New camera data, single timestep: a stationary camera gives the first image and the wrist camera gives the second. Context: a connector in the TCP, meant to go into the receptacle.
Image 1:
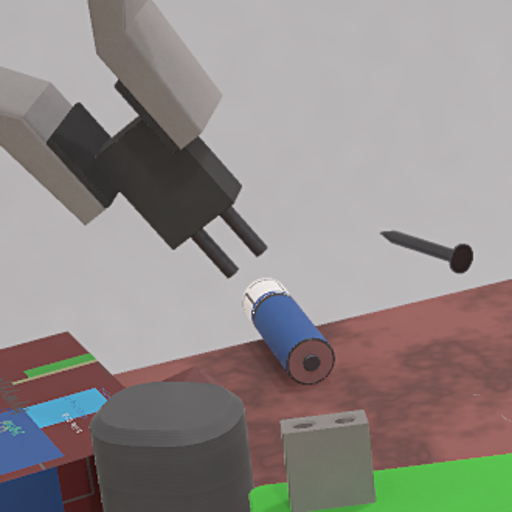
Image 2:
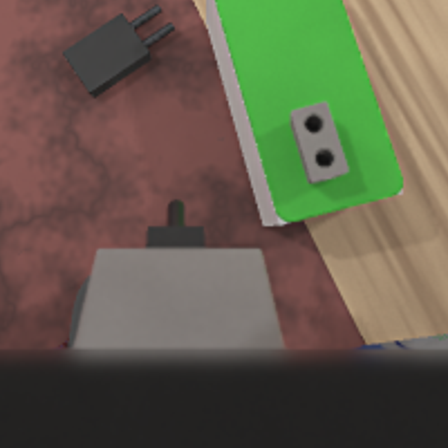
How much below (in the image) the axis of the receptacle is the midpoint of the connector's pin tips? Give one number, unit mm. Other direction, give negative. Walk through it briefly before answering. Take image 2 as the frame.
Tip at (176, 225), receptacle at (319, 141)
Gap along the axis ≈ 25.3 mm
Pushed straight in, it lands at (195, 222)
Its miss has a component of 80.2 px down in the image
Scale that way ≈ 4.51 px/mm
Offset = 80.2 / 4.51 = 17.8 mm
Final answer: 17.8

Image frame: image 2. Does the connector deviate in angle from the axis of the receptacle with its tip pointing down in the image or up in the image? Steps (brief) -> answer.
Tip at (176, 225)
10 mm back along its center line: (176, 260)
If it were straight, that would be at (166, 227)
The difference has a component of 33.4 px down in the image
At about 6.13 px/mm, that's 33.4 / 6.13 = 5.4 mm
Its back end leans asin(5.4 / 10) = 33° that way, so its tip points up in the image
Final answer: Up

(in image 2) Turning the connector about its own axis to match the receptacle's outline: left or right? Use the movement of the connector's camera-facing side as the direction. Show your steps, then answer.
Across its tip, its midline runs from (168, 225) to (184, 225)
Matched to the receptacle, that would run from (168, 227) to (184, 223)
So it's rolled about 17° right
Final answer: Left

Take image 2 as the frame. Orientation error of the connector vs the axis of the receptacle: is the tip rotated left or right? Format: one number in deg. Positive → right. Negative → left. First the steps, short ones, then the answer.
Tip at (176, 225)
10 mm back along its center line: (176, 260)
If it were straight, that would be at (166, 227)
The difference has a component of 8.2 px right
At about 5.85 px/mm, that's 8.2 / 5.85 = 1.4 mm
Its back end leans asin(1.4 / 10) = 8° that way, so its tip points left
Final answer: -8
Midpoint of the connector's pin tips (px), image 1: (247, 262)
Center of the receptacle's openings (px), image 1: (323, 421)
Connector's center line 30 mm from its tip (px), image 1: (148, 152)
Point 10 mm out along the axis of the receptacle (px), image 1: (318, 372)
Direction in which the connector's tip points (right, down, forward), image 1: [0.65, 0.71, 0.29]
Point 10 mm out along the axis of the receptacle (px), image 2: (322, 135)
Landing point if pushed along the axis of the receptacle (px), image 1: (261, 380)
